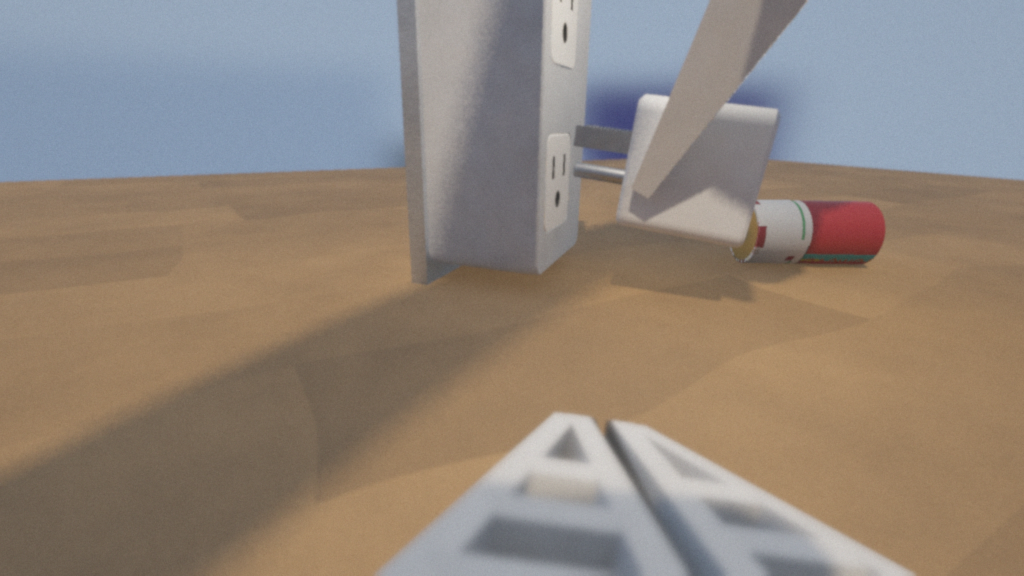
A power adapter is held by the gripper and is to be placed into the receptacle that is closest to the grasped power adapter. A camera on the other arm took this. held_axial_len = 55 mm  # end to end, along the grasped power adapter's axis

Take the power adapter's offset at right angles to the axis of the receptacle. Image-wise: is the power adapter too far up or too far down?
Too far up
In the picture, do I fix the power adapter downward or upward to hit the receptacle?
Fix it downward in the picture.
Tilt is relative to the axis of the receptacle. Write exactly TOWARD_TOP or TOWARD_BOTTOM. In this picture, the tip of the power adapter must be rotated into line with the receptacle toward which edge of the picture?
TOWARD_BOTTOM
